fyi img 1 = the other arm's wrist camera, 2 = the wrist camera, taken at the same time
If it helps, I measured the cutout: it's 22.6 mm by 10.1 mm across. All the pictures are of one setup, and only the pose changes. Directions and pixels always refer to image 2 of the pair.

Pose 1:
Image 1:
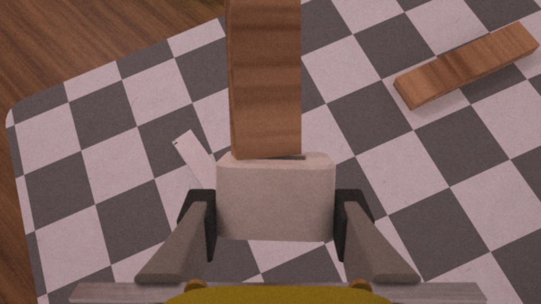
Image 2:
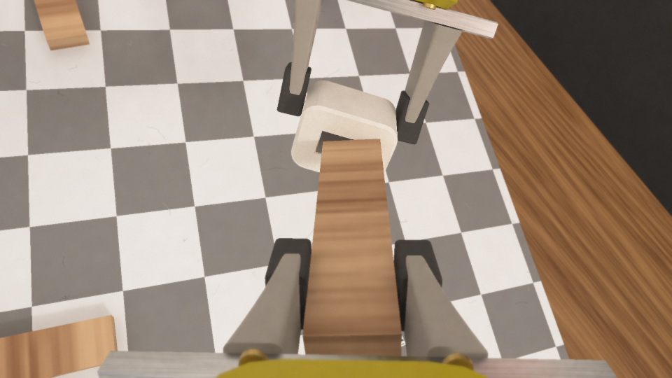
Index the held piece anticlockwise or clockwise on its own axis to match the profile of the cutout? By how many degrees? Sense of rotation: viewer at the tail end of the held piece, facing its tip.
20° clockwise
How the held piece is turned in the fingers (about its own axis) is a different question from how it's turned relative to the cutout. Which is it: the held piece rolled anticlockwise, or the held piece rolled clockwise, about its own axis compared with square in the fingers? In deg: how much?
3° anticlockwise
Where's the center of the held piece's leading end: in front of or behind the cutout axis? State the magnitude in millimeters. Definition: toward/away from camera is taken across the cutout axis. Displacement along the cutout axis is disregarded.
0.3 mm in front
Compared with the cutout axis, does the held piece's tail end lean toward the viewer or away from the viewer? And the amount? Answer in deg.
3° toward
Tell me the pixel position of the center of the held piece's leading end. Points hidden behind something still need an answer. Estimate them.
[352, 151]
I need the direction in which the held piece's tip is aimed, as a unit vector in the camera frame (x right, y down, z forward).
[0.03, -0.55, 0.83]

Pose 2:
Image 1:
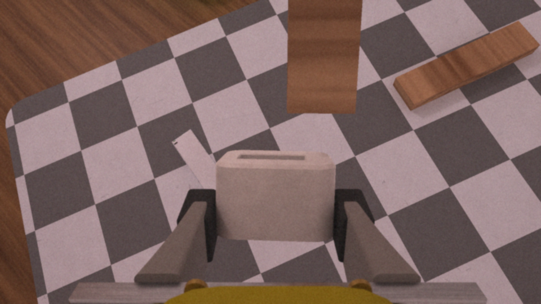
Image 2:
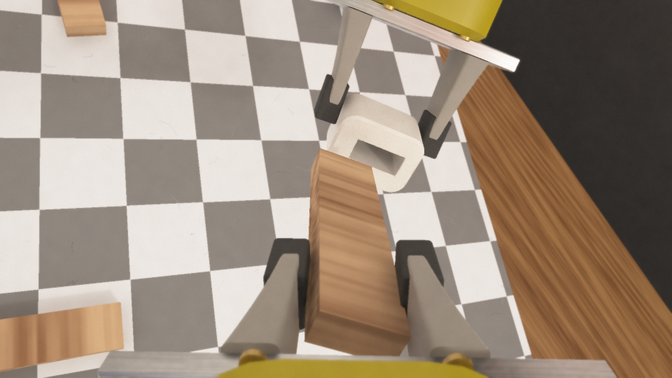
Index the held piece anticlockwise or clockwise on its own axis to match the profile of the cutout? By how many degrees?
2° clockwise
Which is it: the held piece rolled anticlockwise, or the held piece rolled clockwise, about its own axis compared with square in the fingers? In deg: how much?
22° clockwise
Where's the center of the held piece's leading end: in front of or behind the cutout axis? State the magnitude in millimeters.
5.5 mm in front
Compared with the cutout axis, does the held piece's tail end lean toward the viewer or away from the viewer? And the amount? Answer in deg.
7° toward
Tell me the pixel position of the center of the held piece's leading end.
[341, 167]
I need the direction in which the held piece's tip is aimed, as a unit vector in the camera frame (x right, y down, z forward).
[-0.03, -0.46, 0.89]

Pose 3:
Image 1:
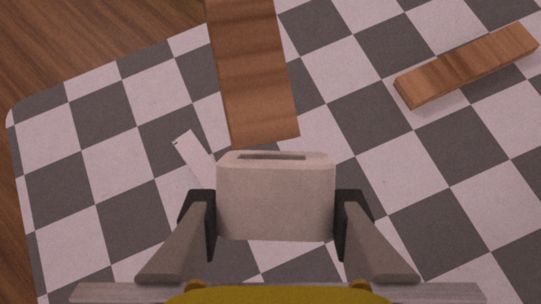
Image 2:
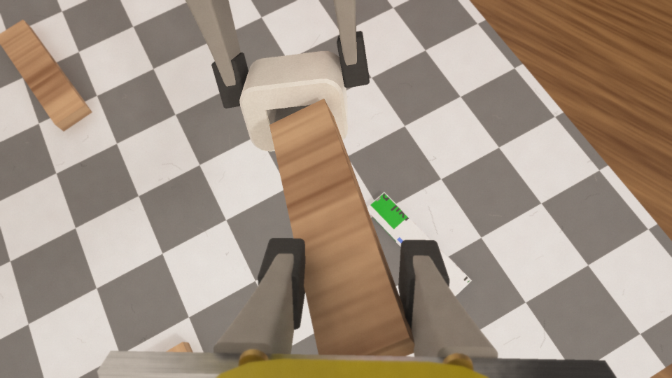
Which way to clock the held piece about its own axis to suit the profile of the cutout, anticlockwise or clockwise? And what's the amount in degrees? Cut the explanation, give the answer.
15° clockwise
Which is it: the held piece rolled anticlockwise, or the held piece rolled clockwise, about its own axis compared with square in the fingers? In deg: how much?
21° anticlockwise
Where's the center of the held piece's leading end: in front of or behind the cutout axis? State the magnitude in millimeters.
2.4 mm in front
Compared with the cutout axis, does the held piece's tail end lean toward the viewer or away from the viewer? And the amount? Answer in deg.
4° away
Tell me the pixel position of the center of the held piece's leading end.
[302, 120]
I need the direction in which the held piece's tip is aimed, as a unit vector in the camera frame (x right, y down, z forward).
[-0.23, -0.71, 0.67]

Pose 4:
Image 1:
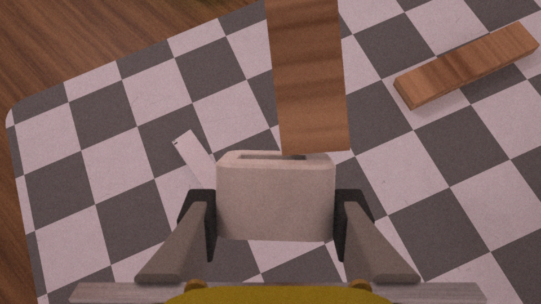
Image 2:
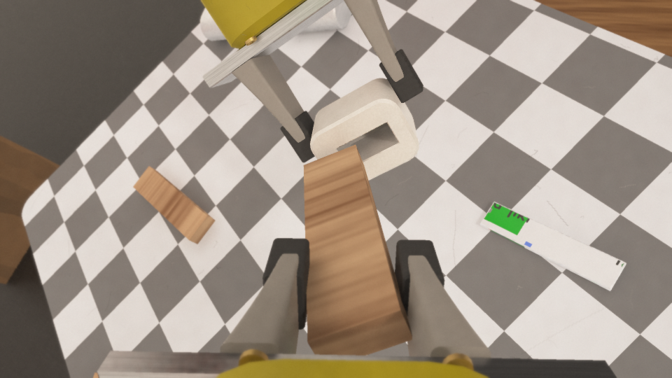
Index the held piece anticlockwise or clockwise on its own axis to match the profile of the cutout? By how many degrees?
10° anticlockwise
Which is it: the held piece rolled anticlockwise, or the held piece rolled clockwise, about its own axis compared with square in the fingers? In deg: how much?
22° anticlockwise
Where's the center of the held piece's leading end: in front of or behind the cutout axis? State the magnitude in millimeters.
7.6 mm behind
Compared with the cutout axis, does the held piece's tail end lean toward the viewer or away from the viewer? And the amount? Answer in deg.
4° toward
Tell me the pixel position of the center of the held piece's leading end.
[333, 165]
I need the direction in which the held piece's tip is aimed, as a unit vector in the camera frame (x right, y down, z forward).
[-0.07, -0.47, 0.88]

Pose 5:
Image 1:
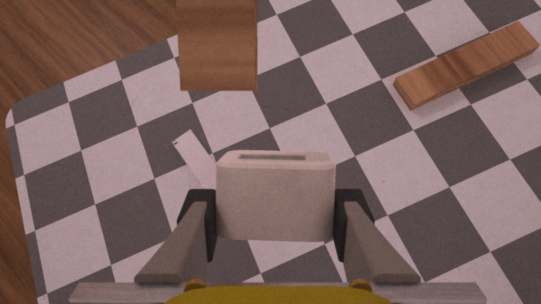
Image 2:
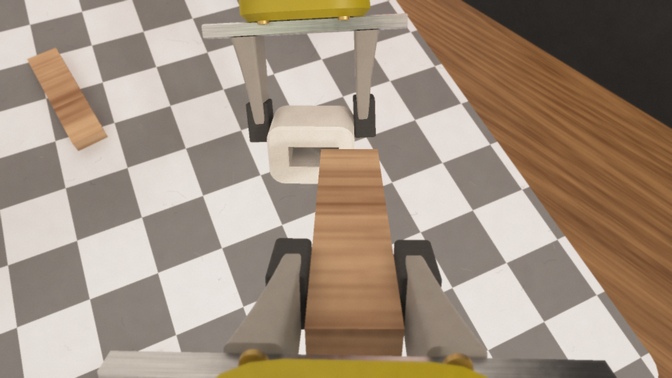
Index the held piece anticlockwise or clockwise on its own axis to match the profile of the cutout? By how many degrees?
0°
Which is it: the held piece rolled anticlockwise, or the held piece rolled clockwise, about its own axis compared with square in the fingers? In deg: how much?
0°
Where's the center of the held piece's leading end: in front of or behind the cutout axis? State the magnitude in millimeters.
12.4 mm in front
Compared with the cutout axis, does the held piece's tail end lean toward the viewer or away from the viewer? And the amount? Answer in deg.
3° toward
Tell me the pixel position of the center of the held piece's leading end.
[349, 160]
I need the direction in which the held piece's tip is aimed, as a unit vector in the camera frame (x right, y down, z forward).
[0.01, -0.50, 0.87]

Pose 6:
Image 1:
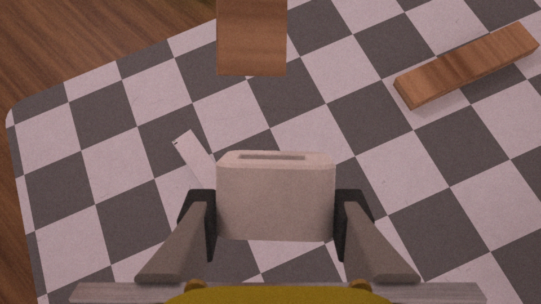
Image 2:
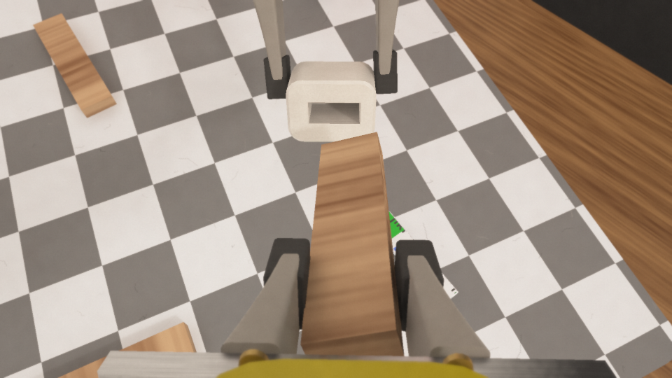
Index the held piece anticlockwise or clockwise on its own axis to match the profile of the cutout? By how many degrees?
15° clockwise
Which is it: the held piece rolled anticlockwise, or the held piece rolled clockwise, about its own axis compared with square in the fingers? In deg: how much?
15° anticlockwise
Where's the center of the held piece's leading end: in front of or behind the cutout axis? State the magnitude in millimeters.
1.7 mm behind
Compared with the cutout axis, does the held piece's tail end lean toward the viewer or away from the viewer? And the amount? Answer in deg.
0°
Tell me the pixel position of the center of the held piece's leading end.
[352, 148]
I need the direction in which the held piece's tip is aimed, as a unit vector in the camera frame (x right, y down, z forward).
[0.03, -0.57, 0.82]
